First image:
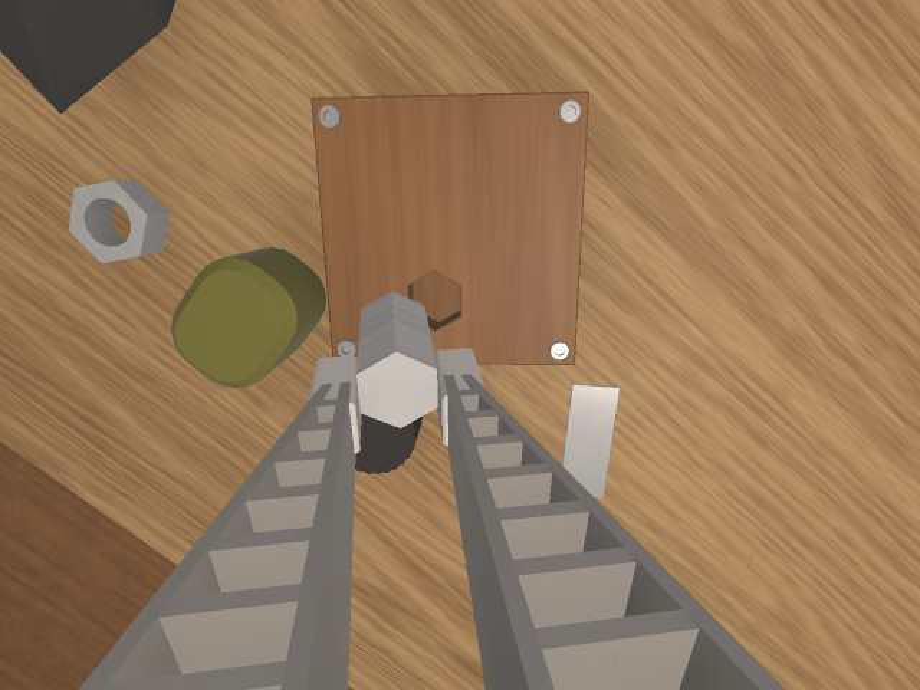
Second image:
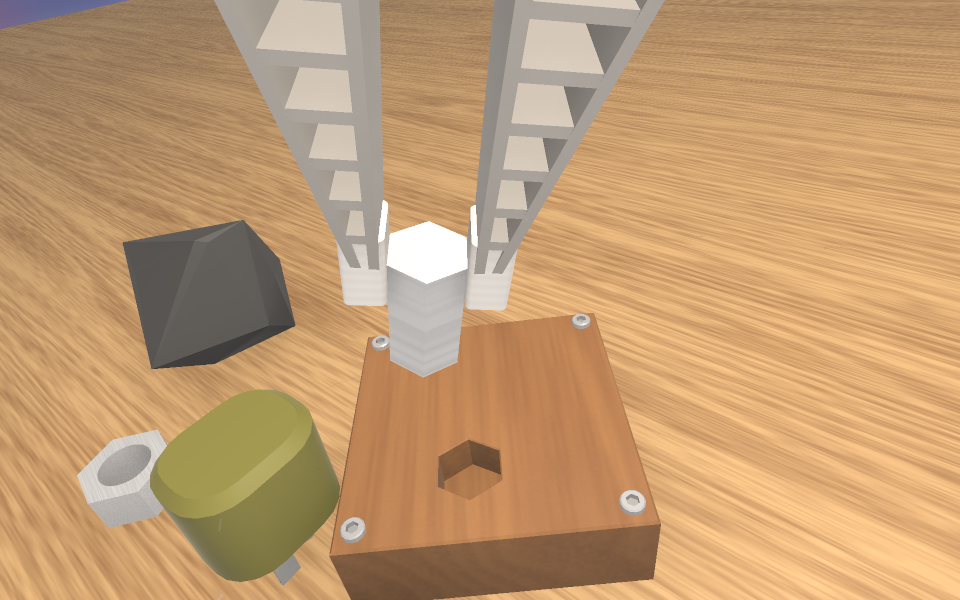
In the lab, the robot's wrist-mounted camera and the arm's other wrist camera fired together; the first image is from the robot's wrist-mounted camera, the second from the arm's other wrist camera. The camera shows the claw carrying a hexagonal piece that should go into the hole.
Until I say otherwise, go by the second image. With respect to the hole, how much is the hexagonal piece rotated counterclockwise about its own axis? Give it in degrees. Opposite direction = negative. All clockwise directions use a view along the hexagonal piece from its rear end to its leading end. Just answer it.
0
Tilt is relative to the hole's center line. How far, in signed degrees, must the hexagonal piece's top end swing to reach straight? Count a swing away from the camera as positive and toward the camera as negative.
+13°
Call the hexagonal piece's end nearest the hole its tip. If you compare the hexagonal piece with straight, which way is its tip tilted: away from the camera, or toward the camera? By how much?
Away from the camera, 13 degrees
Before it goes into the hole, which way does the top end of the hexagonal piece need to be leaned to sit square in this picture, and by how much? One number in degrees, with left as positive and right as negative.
9°
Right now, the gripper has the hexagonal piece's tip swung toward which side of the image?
Left
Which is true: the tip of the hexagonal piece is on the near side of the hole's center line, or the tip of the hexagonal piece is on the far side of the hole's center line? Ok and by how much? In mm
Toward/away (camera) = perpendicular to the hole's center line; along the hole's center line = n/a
Far side, 4 mm
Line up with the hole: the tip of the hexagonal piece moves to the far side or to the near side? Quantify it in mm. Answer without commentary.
Near side, 4 mm
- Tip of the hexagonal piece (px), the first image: (394, 324)
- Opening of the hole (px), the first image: (434, 301)
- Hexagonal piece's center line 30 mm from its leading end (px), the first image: (398, 391)
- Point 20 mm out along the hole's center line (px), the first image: (426, 315)
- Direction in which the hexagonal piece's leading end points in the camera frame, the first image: [-0.14, -0.46, 0.88]
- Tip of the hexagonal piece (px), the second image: (424, 346)
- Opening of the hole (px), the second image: (468, 467)
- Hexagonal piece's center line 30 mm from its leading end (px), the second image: (427, 251)
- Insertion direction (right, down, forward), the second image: [0.11, 0.79, 0.60]
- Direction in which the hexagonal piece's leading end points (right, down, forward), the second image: [-0.09, 0.67, 0.74]
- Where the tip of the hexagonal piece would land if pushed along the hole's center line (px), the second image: (449, 460)
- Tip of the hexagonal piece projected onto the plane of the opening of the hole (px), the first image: (417, 292)
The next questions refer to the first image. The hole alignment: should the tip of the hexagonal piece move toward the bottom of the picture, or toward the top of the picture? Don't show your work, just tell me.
Down
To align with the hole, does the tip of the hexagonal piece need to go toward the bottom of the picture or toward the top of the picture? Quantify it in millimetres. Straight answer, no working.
Down, 3 mm
